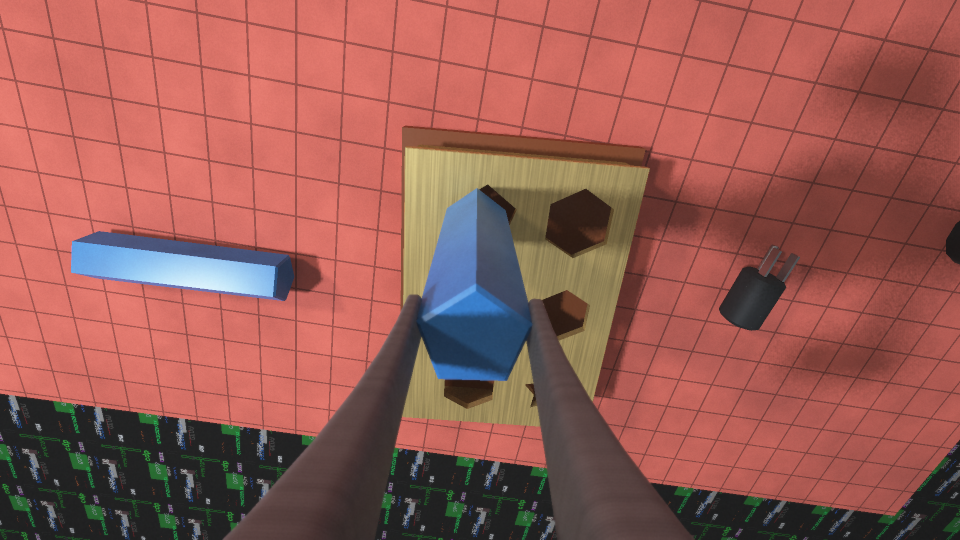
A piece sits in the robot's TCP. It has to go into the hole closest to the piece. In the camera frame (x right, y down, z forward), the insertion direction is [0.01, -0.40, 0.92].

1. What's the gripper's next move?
Roll the piece 3 deg clockwise, as seen from its back end. Move the piece 0.47 cm right. Then push it straight in.
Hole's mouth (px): [484, 216]
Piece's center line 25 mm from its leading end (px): [475, 231]
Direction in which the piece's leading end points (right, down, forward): [0.00, -0.38, 0.92]
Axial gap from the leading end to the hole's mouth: 0.36 cm
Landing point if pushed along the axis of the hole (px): [476, 216]
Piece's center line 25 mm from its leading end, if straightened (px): [475, 232]
